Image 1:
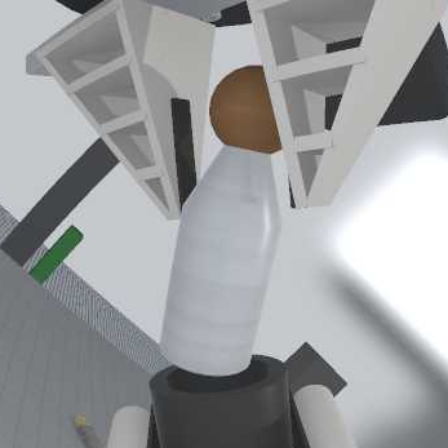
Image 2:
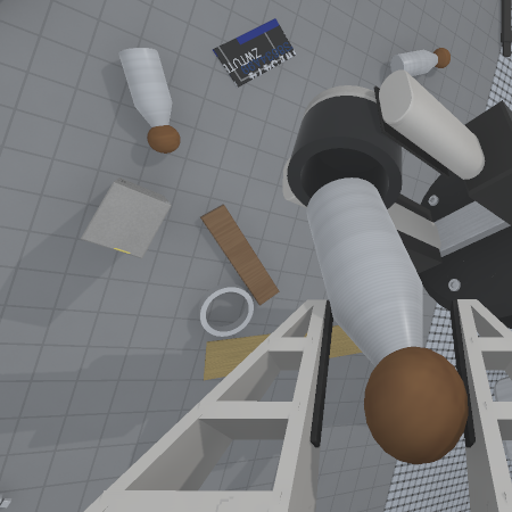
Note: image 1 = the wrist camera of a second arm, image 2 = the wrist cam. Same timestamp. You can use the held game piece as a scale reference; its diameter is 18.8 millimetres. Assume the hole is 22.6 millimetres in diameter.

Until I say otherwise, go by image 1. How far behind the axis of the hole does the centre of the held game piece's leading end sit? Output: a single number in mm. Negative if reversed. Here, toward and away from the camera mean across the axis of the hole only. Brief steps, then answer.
Image 1: leading end at (204, 353), hole at (217, 373)
Image 2: leading end at (343, 206), hole at (344, 183)
Let g be the gap along the axis, d the offset away from image 1's camera, and s the offset to the right in image 1
s ≈ -2.1 mm
In image 1 it looks 4.3 mm out along the axis: 0.95 g + 0.31 d = 4.3
In image 2 it looks 0.5 mm across the axis (right is positive): -0.81 d + 0.59 s = 0.5
Solving: g = 5.2 mm, d = -2.1 mm
Final answer: -2.1
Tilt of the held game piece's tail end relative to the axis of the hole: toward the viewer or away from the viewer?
toward
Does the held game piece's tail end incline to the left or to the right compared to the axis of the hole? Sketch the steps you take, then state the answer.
Leading end at (204, 353)
50 mm back along its center line: (258, 102)
If it were straight, that would be at (179, 106)
The difference has a component of 75.1 px to the right
At about 5.34 px/mm, that's 75.1 / 5.34 = 14.1 mm
Its tail end leans asin(14.1 / 50) = 16° that way, so its leading end points to the left
Final answer: right
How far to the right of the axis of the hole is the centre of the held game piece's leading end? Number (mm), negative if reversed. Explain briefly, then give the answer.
Leading end at (204, 353), hole at (217, 373)
Gap along the axis ≈ 5.3 mm
Pushed straight in, it lands at (207, 378)
Its miss has a component of 10.0 px to the left
Scale that way ≈ 4.78 px/mm
Offset = 10.0 / 4.78 = 2.1 mm
Final answer: -2.1
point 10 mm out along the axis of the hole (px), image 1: (211, 327)
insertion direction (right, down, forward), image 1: [0.09, 0.98, 0.19]
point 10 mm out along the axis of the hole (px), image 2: (340, 212)
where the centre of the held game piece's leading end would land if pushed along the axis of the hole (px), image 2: (345, 191)
